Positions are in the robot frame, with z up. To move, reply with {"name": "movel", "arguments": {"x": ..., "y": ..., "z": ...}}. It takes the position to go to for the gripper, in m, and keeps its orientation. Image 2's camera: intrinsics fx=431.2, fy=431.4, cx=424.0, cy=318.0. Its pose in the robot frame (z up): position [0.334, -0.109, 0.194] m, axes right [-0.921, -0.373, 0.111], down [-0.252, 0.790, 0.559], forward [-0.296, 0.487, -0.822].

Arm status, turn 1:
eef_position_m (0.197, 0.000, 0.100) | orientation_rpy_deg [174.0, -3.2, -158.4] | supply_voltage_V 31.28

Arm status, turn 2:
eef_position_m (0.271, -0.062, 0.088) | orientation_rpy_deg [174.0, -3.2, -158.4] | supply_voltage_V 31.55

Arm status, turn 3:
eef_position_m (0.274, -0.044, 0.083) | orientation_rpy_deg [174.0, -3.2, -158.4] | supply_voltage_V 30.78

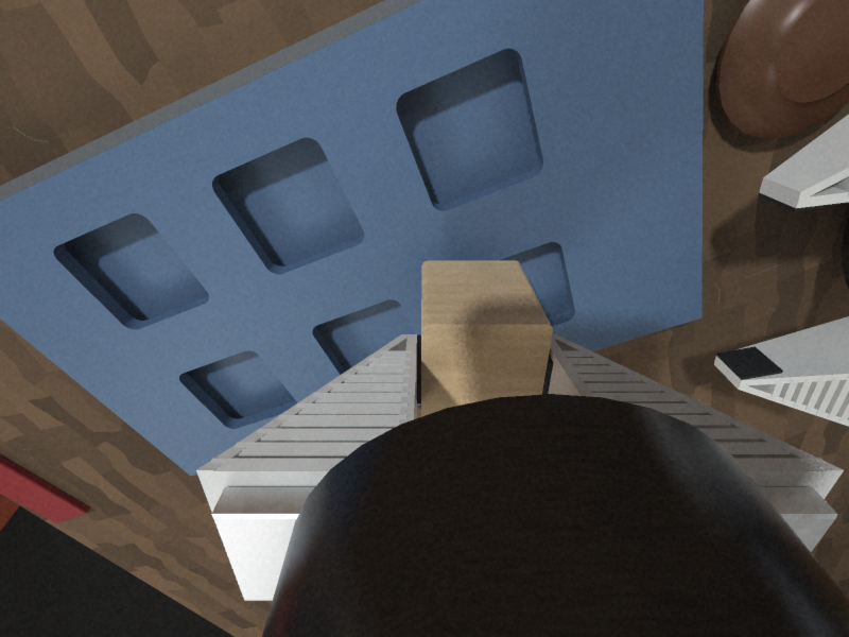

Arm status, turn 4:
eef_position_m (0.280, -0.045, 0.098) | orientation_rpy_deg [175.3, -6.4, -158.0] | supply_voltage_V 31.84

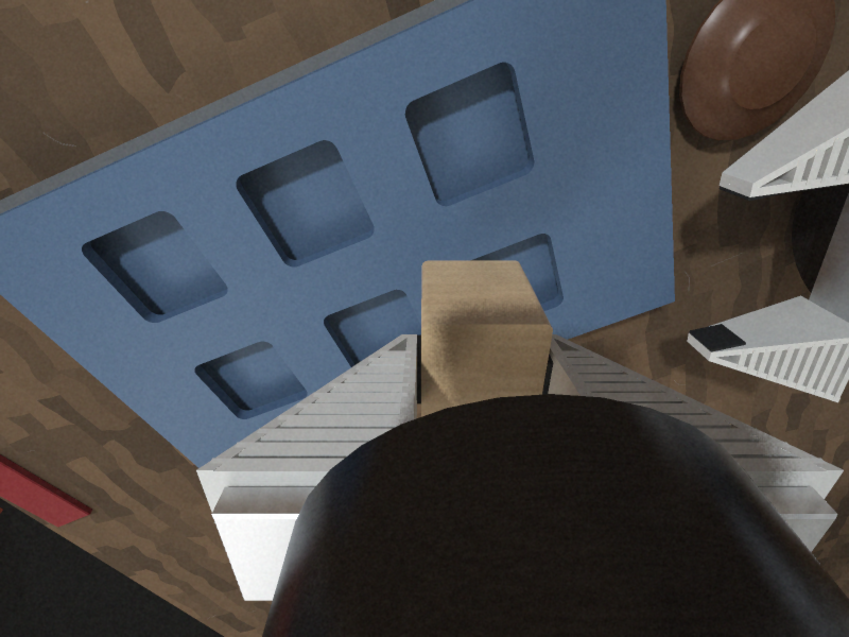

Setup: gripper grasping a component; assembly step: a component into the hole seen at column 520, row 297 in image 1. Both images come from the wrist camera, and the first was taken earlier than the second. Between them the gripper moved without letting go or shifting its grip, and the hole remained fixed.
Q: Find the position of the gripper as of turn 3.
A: (0.274, -0.044, 0.083)
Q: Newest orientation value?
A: [175.3, -6.4, -158.0]
